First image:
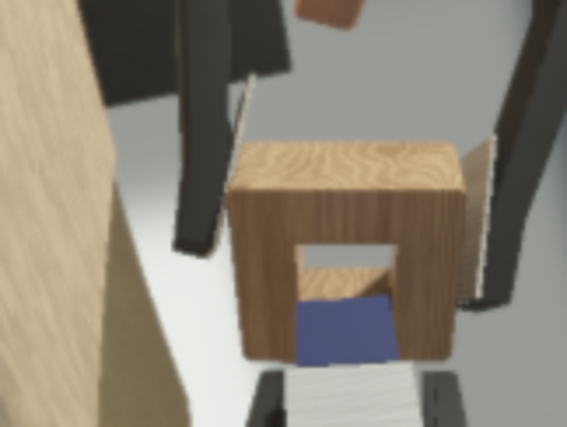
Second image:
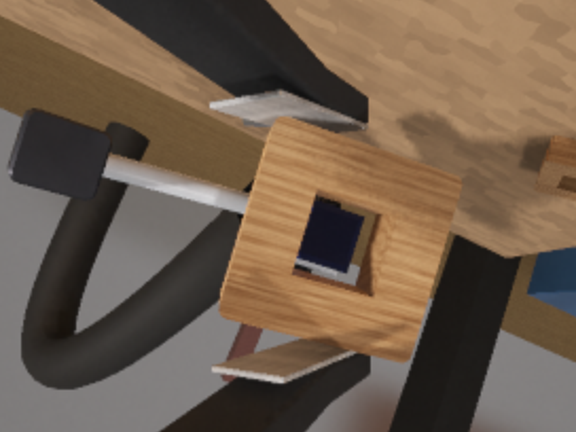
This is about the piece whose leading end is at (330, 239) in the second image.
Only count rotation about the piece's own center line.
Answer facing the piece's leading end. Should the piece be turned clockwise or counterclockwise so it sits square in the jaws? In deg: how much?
16.8 degrees clockwise
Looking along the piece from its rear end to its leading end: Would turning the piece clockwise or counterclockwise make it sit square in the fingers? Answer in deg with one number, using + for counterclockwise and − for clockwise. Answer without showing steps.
16.8
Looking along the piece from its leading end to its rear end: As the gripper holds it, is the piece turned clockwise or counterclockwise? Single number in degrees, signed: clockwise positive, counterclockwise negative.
-16.8
